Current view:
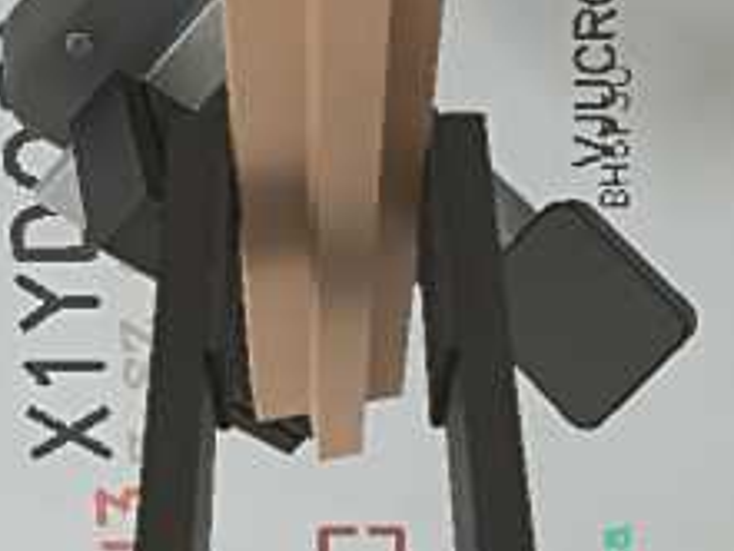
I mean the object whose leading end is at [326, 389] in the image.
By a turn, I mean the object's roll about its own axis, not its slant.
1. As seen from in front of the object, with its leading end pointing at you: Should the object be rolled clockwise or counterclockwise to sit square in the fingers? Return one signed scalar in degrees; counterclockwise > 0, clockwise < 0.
+10

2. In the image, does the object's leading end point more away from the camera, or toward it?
Away
